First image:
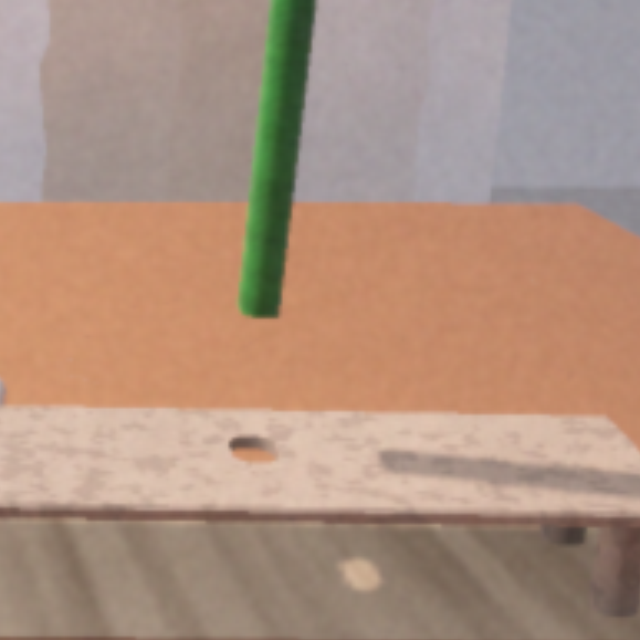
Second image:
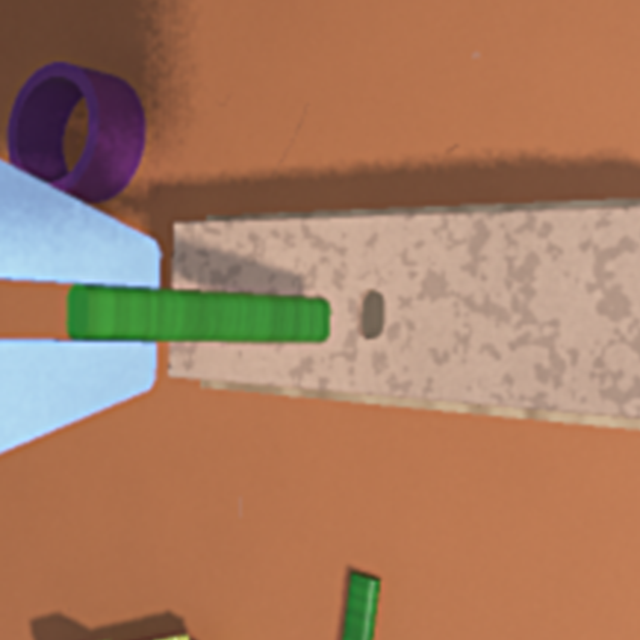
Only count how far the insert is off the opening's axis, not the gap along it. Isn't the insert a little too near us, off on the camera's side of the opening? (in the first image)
No

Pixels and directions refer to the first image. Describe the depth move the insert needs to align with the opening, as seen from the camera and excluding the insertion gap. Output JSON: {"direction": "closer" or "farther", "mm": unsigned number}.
{"direction": "closer", "mm": 1.2}

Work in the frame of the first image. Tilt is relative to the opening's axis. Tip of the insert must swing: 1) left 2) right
2

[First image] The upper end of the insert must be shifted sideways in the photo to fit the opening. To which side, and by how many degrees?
Left, 3°

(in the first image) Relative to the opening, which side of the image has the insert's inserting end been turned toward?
Left
